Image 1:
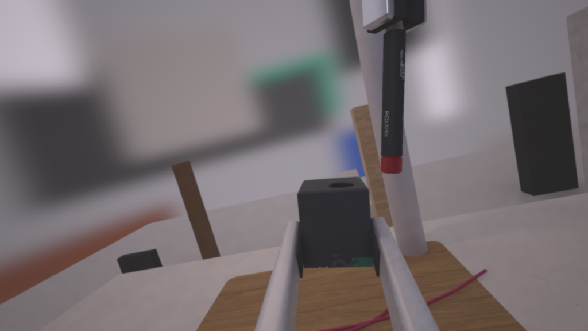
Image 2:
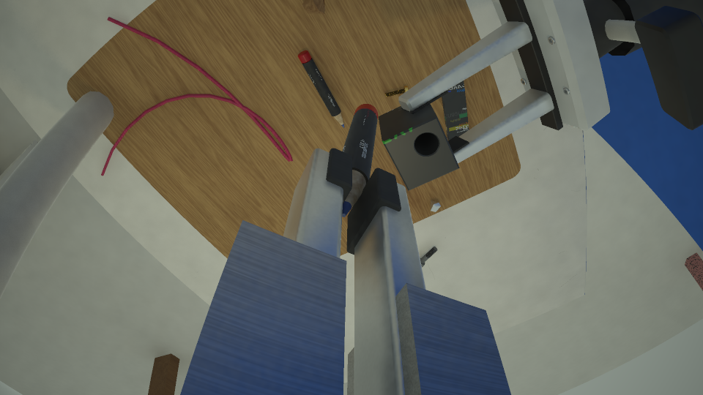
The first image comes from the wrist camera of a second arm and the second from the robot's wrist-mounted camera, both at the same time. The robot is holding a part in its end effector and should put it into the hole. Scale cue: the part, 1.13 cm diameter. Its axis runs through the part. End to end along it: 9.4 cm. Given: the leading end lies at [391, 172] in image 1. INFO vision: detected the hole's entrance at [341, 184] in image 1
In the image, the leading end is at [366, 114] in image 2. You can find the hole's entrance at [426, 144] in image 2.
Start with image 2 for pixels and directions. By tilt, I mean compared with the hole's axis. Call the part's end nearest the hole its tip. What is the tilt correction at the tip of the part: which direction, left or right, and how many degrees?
Left, 4°

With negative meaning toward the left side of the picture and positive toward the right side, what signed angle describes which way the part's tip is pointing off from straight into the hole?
+4°

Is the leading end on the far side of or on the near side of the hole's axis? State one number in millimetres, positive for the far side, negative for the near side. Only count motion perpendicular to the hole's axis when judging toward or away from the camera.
-23.9

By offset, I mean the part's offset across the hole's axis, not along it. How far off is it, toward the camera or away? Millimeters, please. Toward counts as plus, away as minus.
+23.9 mm

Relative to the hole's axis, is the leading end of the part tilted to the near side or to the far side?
Far side

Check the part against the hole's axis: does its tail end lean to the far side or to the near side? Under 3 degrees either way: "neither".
Near side
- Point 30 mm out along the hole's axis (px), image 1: [336, 123]
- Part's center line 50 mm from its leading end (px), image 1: [393, 80]
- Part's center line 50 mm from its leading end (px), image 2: [357, 153]
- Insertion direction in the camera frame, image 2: [0.00, -0.52, 0.85]
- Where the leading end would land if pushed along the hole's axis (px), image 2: [366, 113]
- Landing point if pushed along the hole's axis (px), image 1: [391, 173]

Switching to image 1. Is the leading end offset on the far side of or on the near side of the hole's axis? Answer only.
Far side

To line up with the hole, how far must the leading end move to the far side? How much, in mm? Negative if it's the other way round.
-23.7
